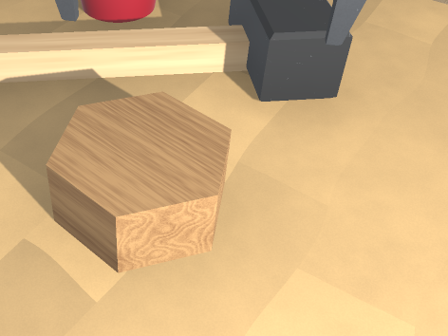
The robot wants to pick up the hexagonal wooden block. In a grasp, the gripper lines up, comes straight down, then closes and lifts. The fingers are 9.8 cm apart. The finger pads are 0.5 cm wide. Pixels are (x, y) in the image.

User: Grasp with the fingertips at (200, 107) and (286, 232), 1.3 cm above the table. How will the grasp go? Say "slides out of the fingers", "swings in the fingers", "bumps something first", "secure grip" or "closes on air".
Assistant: closes on air
